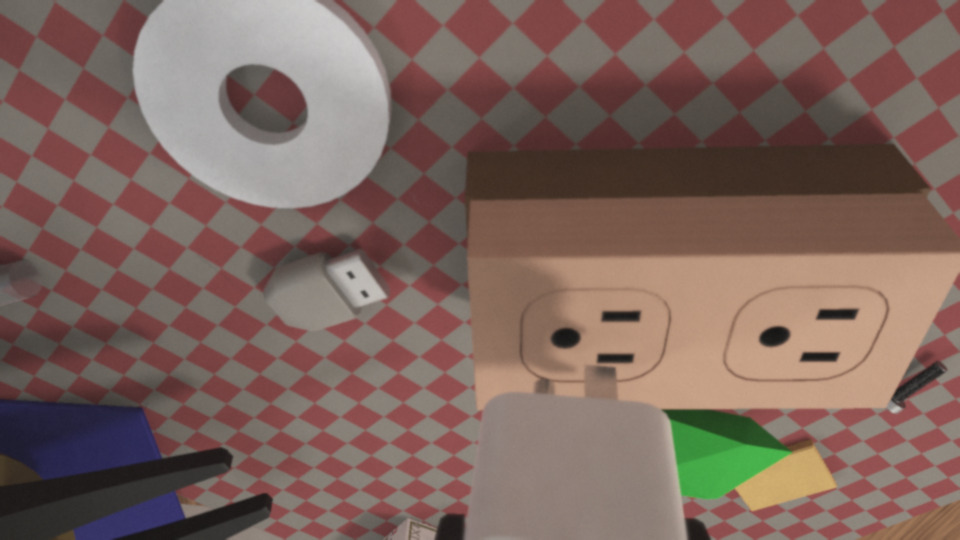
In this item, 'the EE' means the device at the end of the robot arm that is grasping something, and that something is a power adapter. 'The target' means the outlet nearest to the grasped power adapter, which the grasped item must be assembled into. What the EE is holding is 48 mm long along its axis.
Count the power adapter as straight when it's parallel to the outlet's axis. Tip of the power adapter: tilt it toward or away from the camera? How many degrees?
Toward, 6°
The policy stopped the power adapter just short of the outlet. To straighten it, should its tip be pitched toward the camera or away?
Its tip should be pitched toward the camera.
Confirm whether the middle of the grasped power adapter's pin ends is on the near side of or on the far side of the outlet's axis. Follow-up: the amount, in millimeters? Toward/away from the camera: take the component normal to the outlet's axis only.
far side, 7 mm
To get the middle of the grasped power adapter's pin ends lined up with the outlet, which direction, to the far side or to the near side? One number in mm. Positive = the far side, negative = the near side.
-7
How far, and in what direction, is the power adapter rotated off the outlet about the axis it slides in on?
2 degrees clockwise
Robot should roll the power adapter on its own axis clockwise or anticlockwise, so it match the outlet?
anticlockwise
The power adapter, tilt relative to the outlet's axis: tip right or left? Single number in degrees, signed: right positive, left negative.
+4
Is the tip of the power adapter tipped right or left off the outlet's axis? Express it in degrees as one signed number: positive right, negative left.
+4
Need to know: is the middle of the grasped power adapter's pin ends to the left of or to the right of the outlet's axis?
left
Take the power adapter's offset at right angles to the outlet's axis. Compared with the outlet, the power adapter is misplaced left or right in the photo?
Left
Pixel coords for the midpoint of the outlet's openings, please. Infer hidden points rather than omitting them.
(593, 338)
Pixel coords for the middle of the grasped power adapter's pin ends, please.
(572, 387)
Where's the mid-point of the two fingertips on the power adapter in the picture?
(569, 522)
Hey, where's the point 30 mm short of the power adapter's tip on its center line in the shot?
(571, 508)
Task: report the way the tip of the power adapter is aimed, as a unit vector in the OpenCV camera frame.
[0.11, -0.57, 0.81]
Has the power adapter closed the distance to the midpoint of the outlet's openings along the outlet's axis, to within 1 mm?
no
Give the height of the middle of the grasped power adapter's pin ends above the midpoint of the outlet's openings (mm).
7 mm
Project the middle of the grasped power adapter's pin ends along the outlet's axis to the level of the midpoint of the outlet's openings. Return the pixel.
(569, 362)
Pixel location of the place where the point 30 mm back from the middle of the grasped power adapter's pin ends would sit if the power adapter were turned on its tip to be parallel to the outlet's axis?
(585, 518)
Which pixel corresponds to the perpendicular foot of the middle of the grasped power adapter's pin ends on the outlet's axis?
(597, 363)
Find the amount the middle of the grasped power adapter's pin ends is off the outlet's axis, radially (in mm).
9 mm
